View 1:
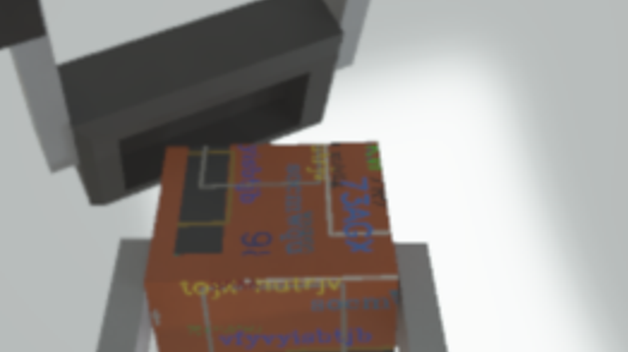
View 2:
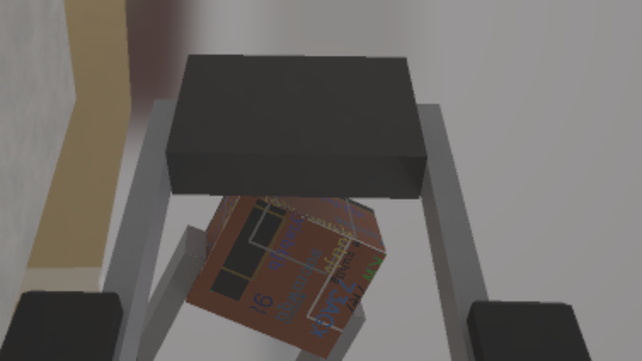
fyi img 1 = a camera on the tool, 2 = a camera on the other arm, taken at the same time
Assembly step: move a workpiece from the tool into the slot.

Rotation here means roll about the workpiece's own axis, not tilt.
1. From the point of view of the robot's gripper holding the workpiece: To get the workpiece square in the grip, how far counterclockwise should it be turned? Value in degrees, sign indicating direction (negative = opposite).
-3
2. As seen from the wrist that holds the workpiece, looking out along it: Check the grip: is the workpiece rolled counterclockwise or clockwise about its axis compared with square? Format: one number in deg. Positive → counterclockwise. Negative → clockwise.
3
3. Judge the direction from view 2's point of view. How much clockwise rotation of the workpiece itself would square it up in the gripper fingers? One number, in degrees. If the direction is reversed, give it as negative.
-3
